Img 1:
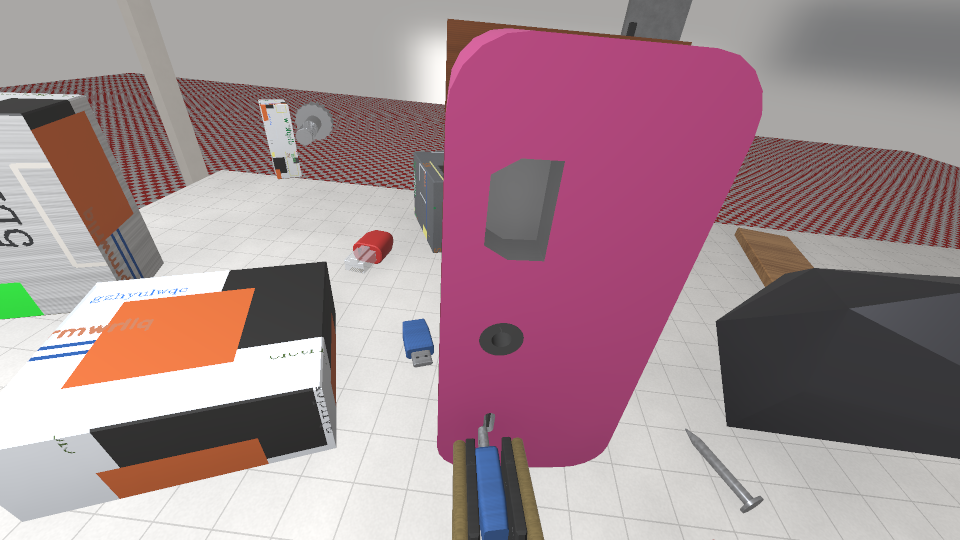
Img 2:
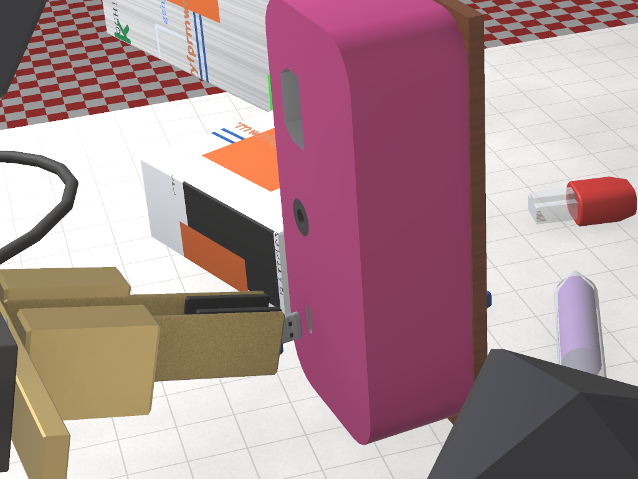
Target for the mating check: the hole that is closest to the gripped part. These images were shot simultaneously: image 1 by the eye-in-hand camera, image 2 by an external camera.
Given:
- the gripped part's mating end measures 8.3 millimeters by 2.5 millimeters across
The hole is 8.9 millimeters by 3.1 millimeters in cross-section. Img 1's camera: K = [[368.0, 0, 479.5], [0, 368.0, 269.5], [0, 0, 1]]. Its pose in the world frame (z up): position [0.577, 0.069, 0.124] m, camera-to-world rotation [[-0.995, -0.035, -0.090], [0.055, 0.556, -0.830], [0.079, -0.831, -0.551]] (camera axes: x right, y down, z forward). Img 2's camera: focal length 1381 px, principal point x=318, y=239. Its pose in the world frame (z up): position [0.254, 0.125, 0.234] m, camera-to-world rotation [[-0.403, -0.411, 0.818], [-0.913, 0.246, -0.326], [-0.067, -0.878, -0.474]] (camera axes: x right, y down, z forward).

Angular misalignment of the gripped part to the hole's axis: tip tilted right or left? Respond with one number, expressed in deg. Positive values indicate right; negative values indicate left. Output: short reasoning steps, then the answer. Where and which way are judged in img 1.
Tip at x=482, y=434
20 mm back along its center line: x=492, y=512
If it were straight, that would be at x=487, y=512
The difference has a component of 4.9 px right
At about 4.24 px/mm, that's 4.9 / 4.24 = 1.2 mm
Its back end leans asin(1.2 / 20) = 3° that way, so its tip points left
Final answer: -3

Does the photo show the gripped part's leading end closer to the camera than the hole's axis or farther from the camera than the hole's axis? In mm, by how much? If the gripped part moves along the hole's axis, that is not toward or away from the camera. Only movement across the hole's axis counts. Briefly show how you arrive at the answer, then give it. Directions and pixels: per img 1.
Img 1: tip at x=482, y=434, hole at x=488, y=422
Img 2: tip at x=299, y=324, hole at x=309, y=319
Let g be the gap along the axis, d the offset away from img 1's camera, and s the offset to the right in img 1
s ≈ -2.1 mm
In img 1 it looks 2.8 mm out along the axis: 0.83 g + 0.55 d + 0.01 s = 2.8
In img 2 it looks 0.6 mm across the axis (down is positive): 0.9 d + 0.44 s = 0.6
Solving: g = 2.3 mm, d = 1.7 mm
Final answer: farther, 1.7 mm

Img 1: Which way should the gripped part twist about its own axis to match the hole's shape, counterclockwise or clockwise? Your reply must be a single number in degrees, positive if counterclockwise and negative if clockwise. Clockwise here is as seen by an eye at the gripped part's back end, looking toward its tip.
-4

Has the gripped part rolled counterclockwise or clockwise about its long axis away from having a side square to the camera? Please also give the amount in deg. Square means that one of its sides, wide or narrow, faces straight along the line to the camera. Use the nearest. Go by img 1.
clockwise, 5°

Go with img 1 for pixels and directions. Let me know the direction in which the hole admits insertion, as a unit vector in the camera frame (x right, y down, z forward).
[-0.05, -0.56, 0.83]

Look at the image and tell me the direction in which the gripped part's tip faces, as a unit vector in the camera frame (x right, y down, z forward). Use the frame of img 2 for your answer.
[0.89, -0.27, 0.37]

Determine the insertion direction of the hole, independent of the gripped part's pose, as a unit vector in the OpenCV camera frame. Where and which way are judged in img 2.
[0.91, -0.25, 0.33]

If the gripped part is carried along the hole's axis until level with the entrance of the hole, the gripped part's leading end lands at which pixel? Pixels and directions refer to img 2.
x=307, y=322

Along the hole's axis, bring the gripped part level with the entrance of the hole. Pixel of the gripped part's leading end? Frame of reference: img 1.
x=481, y=426

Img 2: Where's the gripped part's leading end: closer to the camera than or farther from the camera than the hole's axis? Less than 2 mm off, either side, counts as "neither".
farther

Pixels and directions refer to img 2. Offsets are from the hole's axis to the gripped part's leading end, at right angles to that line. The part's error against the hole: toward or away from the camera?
Away
